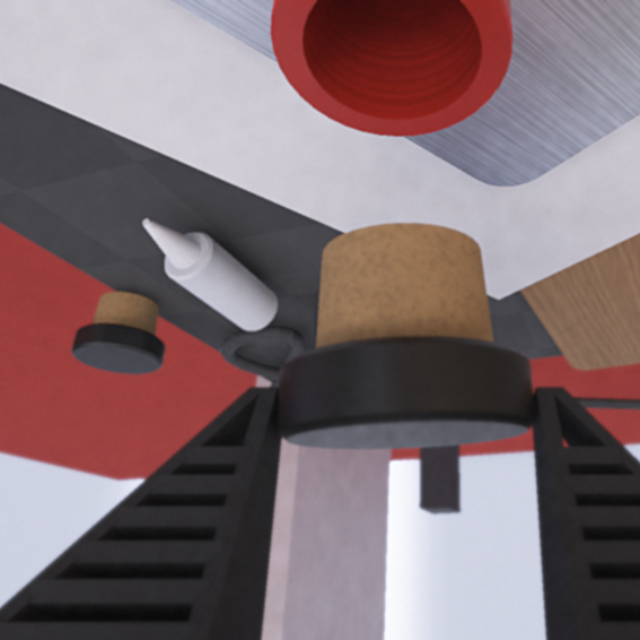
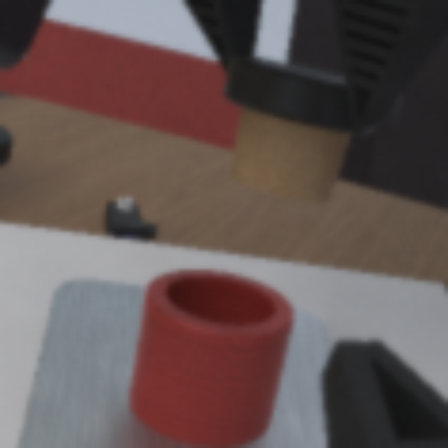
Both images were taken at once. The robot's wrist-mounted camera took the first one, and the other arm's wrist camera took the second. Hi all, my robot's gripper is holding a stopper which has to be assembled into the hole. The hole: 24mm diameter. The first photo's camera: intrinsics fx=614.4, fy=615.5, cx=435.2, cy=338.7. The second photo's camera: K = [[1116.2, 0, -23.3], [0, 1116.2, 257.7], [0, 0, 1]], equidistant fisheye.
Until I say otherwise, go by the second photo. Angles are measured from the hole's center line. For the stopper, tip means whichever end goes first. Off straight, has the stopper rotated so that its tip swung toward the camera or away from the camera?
Toward the camera
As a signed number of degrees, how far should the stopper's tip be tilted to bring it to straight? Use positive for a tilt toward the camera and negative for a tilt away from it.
-8°
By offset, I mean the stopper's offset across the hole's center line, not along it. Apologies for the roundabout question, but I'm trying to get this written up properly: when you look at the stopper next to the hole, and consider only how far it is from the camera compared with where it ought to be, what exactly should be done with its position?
Move it closer to the camera
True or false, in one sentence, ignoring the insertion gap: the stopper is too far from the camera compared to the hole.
True, it is too far from the camera.
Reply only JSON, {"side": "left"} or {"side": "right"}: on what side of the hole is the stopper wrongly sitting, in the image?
{"side": "right"}
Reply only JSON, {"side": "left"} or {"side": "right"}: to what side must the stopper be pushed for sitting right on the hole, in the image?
{"side": "left"}
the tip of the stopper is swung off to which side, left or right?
left
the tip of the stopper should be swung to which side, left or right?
right
